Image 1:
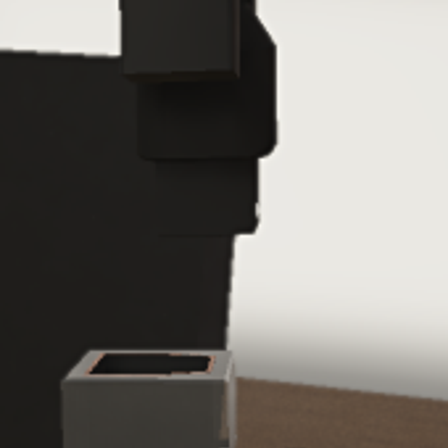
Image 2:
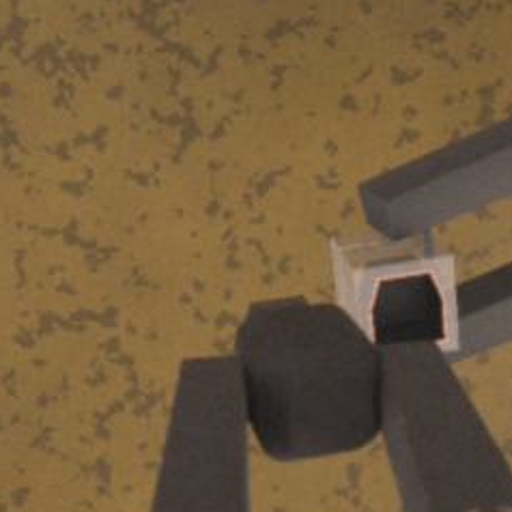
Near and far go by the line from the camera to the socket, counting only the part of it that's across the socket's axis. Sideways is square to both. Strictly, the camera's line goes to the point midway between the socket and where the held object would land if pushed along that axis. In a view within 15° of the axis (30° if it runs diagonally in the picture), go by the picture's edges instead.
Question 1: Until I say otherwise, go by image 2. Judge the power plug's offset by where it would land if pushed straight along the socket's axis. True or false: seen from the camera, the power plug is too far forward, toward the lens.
True
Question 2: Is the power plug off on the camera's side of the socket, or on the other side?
the camera's side
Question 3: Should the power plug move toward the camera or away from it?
away
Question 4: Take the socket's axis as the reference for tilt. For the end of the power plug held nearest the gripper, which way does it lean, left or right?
right
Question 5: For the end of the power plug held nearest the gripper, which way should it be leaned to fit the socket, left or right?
left
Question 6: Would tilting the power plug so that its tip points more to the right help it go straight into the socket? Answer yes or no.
yes
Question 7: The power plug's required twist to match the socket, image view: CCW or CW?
CCW
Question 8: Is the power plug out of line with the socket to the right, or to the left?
left
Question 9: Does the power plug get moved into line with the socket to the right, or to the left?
right
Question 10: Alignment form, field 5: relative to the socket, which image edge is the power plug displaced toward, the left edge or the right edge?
Left edge
